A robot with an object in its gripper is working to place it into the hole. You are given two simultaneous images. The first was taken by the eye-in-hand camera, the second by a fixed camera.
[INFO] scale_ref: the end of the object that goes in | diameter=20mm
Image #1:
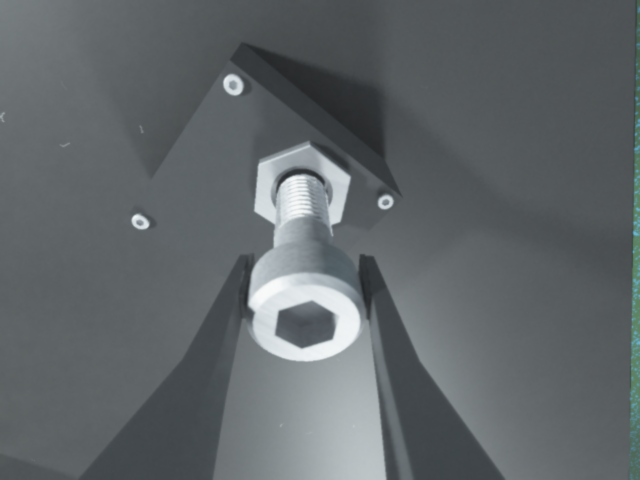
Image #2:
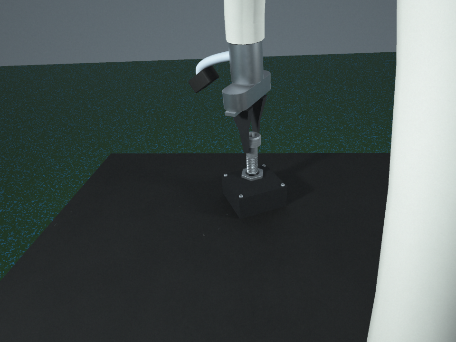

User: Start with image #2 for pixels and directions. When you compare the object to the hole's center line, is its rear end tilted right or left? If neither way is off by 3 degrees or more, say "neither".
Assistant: neither
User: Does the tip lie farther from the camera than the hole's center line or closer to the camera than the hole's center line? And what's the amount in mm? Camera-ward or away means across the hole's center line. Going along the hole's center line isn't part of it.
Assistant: 0.1 mm farther
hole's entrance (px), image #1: [301, 194]
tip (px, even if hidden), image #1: [302, 196]
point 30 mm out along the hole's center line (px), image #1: [303, 236]
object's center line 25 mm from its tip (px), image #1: [303, 230]
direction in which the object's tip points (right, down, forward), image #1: [-0.05, -0.56, 0.83]
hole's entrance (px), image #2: [252, 172]
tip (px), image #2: [252, 171]
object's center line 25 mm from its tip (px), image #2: [252, 159]
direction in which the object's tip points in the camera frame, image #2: [0.06, 0.86, 0.51]
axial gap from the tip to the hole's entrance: 1.4 mm
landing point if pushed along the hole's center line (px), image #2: [252, 172]
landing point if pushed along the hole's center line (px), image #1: [302, 194]
